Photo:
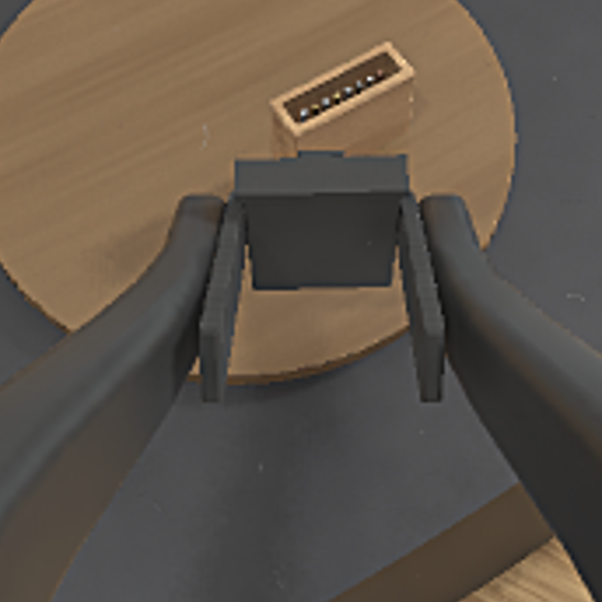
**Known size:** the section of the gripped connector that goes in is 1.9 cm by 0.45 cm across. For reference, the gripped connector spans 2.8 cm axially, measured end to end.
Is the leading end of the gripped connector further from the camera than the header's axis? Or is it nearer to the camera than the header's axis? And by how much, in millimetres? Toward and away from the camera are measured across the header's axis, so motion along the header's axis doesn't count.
32.4 mm nearer
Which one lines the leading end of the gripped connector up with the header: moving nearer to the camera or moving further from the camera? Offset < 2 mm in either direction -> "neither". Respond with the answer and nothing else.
Further
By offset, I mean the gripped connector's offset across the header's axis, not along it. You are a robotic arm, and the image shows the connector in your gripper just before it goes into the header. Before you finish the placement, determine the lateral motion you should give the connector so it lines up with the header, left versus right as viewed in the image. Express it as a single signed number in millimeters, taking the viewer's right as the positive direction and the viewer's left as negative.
+2.6 mm
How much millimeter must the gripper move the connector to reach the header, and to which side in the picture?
2.6 mm to the right
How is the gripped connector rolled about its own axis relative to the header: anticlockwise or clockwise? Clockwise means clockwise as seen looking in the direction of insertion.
Clockwise
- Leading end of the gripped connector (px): [322, 275]
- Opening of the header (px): [342, 87]
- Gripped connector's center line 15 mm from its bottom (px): [321, 224]
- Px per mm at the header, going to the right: 6.5
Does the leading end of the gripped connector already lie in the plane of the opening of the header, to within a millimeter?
Yes
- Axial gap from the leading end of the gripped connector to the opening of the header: 0.1 mm
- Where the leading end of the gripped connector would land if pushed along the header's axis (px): [322, 275]
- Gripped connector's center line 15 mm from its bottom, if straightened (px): [321, 224]
